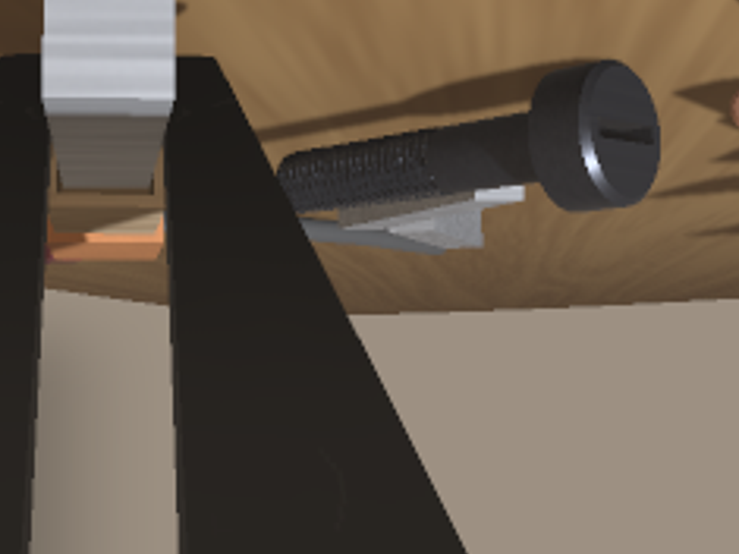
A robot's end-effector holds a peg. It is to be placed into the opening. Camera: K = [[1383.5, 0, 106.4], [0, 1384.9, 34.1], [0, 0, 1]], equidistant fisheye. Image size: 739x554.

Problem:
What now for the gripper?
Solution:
It's lined up and straight, so push it straight in.
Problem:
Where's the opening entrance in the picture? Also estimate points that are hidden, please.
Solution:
x=105, y=145
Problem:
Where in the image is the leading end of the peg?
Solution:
x=106, y=144
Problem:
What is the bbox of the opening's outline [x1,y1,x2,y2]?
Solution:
[55, 97, 154, 194]
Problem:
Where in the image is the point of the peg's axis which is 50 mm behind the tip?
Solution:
x=108, y=52
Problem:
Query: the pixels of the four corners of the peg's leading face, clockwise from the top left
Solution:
x=64, y=101, x=149, y=102, x=149, y=187, x=63, y=186
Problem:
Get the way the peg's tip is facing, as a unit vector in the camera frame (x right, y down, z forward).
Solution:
[0.00, 0.23, 0.97]
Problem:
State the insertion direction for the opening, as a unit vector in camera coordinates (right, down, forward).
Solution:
[0.00, 0.23, 0.97]
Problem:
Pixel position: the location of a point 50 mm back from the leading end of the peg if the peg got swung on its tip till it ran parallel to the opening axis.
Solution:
x=107, y=52
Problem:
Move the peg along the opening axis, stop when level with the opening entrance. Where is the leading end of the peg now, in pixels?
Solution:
x=106, y=144
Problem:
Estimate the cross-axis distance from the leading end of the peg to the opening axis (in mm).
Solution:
0 mm
